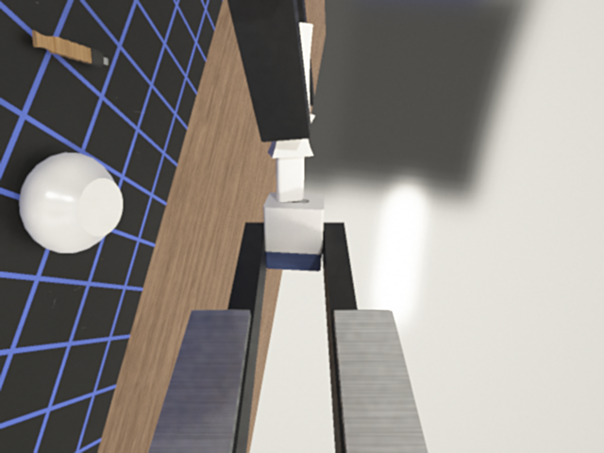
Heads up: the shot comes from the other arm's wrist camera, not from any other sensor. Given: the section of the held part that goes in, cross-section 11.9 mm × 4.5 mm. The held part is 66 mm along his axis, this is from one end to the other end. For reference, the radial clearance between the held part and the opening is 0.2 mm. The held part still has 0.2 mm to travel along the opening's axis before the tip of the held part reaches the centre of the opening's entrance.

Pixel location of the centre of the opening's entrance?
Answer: x=295, y=200
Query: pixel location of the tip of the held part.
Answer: x=290, y=199
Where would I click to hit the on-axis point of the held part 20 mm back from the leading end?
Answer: x=290, y=154
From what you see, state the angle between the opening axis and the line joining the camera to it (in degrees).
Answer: 68°
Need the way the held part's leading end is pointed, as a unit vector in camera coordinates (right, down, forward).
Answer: [-0.02, 0.90, 0.44]
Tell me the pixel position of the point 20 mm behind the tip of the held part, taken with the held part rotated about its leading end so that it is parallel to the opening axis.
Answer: x=290, y=154
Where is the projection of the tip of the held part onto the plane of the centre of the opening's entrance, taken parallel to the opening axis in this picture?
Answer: x=290, y=200
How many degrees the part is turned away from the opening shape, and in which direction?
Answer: 21° counterclockwise
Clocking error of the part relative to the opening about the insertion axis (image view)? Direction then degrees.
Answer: CCW 21 deg
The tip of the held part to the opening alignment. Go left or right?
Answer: right
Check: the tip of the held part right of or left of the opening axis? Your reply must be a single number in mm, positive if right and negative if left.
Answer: -2.3
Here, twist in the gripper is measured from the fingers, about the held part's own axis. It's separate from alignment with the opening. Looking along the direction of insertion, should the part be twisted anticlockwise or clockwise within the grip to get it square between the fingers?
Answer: clockwise
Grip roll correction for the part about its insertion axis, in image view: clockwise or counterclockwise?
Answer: clockwise
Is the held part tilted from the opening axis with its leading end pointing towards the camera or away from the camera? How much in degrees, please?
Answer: 0°
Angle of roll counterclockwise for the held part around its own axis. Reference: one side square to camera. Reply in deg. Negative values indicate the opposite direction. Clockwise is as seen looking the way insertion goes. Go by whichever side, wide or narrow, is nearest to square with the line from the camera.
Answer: 15
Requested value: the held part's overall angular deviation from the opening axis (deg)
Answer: 0°
